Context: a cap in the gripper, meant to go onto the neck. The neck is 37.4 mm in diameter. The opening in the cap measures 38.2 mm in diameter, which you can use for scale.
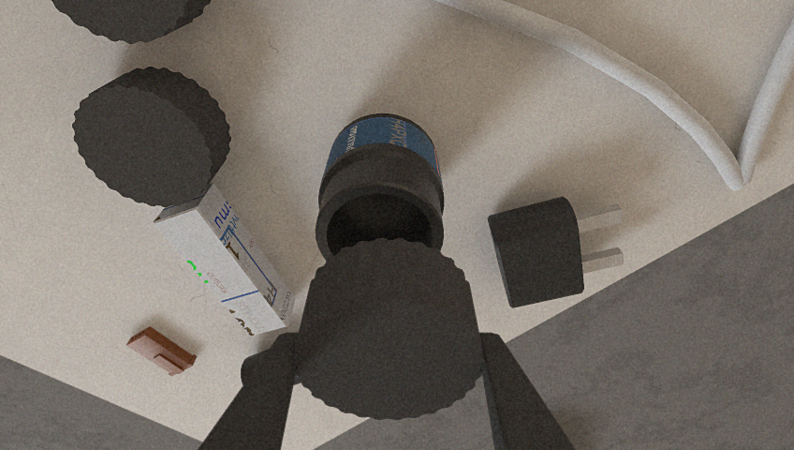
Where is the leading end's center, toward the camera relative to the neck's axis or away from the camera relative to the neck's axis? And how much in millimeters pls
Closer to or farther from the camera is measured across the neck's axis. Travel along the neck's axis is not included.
Away, 5 mm
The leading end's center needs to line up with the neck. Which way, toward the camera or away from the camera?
Toward
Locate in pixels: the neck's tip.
(379, 239)
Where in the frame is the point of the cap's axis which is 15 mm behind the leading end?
(389, 349)
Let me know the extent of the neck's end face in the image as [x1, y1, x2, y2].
[317, 185, 441, 284]
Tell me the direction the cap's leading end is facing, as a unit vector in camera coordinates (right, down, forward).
[0.00, -0.58, 0.81]
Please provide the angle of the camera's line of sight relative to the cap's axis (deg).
45 deg
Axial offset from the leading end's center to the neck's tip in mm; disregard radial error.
20 mm
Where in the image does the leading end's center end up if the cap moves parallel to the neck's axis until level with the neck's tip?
(390, 253)
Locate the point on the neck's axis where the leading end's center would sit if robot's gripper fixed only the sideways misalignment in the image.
(377, 287)
